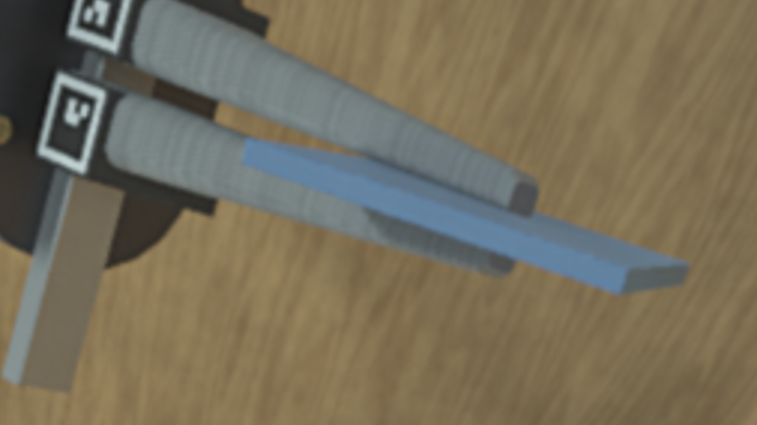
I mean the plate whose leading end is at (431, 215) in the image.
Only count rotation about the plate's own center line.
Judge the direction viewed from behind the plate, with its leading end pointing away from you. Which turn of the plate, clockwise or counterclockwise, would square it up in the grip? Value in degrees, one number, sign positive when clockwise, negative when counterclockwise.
-2
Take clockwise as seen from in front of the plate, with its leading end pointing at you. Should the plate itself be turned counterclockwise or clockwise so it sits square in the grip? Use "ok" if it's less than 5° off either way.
ok
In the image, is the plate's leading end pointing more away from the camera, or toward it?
toward
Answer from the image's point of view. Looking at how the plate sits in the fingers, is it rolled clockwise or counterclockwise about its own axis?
counterclockwise
